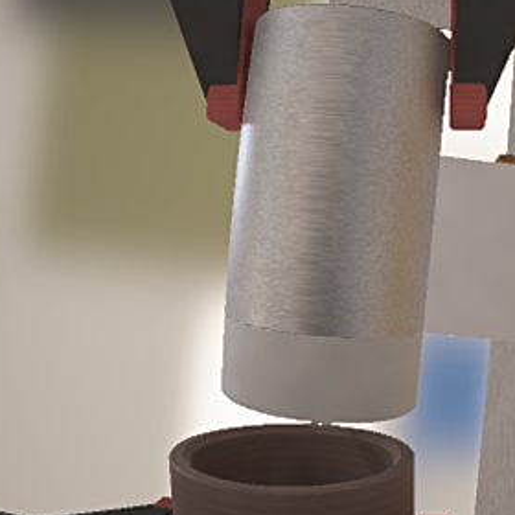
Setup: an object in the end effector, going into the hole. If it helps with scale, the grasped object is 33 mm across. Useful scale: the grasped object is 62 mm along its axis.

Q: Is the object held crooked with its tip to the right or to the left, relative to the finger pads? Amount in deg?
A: Left, 5°

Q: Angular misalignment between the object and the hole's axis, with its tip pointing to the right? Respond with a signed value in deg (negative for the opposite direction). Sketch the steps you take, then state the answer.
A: Tip at (318, 396)
50 mm back along its center line: (346, 97)
If it were straight, that would be at (324, 98)
The difference has a component of 21.6 px to the right
At about 5.96 px/mm, that's 21.6 / 5.96 = 3.6 mm
Its back end leans asin(3.6 / 50) = 4° that way, so its tip points to the left
Answer: -4

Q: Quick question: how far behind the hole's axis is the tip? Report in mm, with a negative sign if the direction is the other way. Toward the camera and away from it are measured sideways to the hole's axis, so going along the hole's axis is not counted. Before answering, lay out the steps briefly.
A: Tip at (318, 396), hole at (291, 451)
Gap along the axis ≈ 9.4 mm
Pushed straight in, it lands at (319, 449)
Its miss has a component of 1.5 px away from the viewer
Scale that way ≈ 1.62 px/mm
Offset = 1.5 / 1.62 = 0.9 mm
Answer: 0.9

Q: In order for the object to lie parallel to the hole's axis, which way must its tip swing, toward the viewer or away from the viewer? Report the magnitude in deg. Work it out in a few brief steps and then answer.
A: If it were straight, the object would be seen about 78° from end-on
It's seen about 75° from end-on
Its back end leans 78 - 75 = 3° toward the viewer, so its tip points away from the viewer
Answer: Toward, 3°

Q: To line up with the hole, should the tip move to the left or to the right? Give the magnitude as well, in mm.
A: Left, 4.7 mm

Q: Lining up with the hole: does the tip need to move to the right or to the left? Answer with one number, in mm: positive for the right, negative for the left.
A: -4.7
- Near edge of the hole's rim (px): (290, 484)
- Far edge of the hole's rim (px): (292, 426)
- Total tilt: 5°
